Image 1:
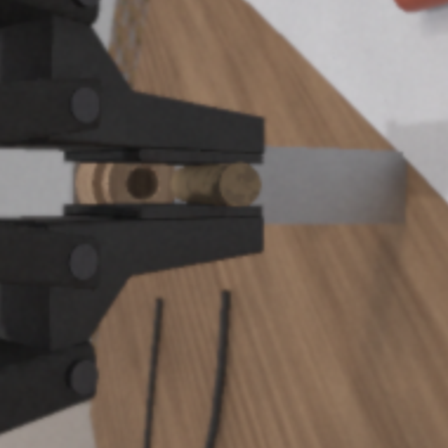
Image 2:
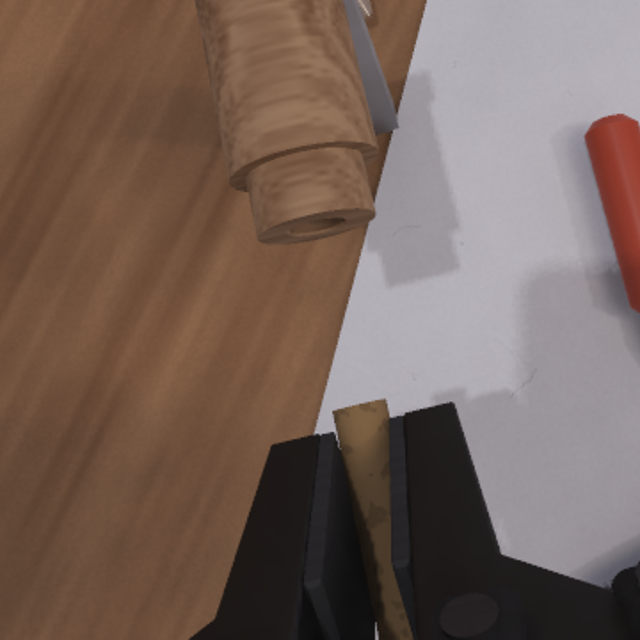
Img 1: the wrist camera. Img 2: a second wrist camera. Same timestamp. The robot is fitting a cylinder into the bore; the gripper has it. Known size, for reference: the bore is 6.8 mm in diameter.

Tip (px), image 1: [187, 184]
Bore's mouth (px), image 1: [142, 183]
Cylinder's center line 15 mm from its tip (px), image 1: [211, 184]
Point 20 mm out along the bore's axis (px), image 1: [166, 183]
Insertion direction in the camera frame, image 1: [-0.34, -0.07, 0.94]
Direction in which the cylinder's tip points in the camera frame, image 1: [-0.34, -0.07, 0.94]
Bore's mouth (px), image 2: [317, 227]
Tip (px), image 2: [359, 404]
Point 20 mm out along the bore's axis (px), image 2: [352, 395]
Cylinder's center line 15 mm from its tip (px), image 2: [387, 538]
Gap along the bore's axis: 21.1 mm
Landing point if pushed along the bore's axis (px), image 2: [322, 232]
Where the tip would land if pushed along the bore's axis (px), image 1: [160, 183]
